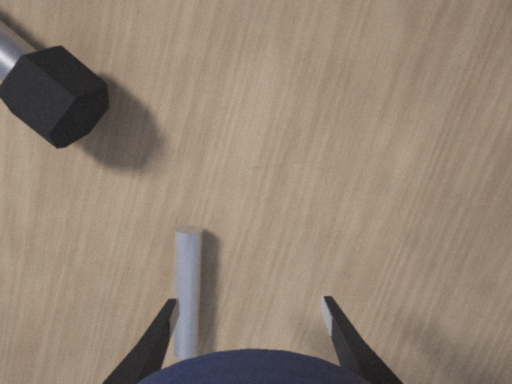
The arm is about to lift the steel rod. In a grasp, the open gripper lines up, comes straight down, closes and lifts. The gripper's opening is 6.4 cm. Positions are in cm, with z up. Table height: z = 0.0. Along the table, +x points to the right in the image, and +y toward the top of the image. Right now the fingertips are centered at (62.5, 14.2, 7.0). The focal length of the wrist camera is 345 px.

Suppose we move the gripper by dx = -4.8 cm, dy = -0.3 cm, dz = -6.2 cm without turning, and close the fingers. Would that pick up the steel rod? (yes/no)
yes

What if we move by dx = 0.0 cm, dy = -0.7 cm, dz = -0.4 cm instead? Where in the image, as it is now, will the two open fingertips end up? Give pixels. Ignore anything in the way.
(182, 315) and (319, 313)

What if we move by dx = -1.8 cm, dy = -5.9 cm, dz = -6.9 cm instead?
(176, 332) and (270, 330)

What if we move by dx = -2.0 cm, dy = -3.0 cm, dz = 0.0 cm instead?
(139, 365) and (276, 362)

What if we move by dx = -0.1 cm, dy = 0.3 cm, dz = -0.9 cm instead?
(180, 289) and (315, 287)

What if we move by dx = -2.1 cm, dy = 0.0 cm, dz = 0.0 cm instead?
(131, 306) and (273, 303)

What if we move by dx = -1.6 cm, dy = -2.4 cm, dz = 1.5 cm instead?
(136, 377) and (289, 374)

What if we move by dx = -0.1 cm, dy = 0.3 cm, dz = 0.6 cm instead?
(174, 307) and (323, 305)
